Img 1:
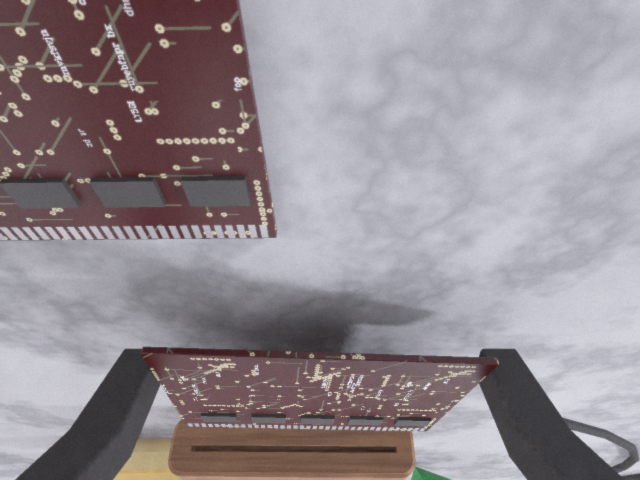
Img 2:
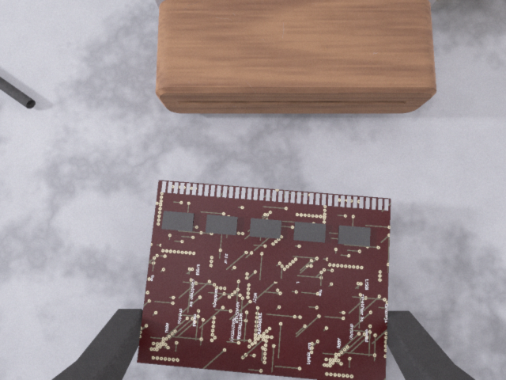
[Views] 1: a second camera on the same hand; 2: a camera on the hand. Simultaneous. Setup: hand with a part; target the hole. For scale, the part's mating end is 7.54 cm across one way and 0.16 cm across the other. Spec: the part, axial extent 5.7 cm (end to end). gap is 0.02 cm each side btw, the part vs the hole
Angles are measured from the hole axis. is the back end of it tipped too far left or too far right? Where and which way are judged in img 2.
left

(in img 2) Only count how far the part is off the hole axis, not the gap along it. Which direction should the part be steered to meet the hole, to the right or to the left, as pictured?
It should be steered to the right.

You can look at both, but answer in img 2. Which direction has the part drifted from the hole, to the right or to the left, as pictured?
It has drifted to the left.
